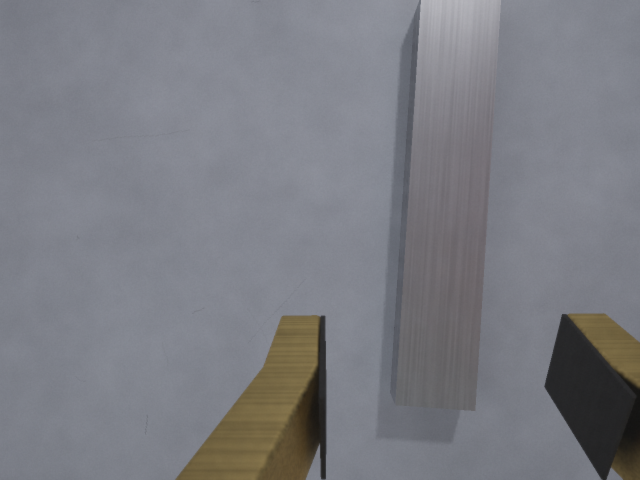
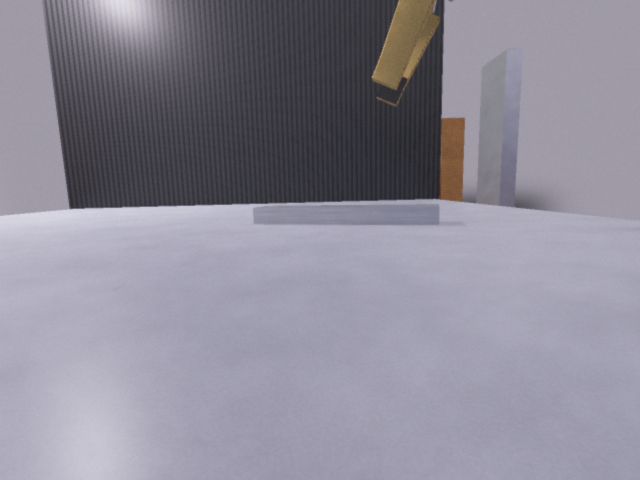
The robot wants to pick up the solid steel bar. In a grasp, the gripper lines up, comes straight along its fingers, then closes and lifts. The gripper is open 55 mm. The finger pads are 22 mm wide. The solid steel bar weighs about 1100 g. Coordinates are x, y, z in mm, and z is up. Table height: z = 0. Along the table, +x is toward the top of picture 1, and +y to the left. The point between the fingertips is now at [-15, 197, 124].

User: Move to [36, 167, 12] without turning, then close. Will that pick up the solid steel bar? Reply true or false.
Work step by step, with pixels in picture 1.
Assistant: Open fingertips: [387, 195] and [499, 193]
Their height above the table: 12 mm
Way in: clear.
The fingers overlap it by 12 mm from their tips.
Width at the pads: 39 mm
Once gripped, the pads press on it about 5° from head-on.
Weight: about 1100 g
Center of mass: [443, 203]
The pads can hold that.
Answer: true
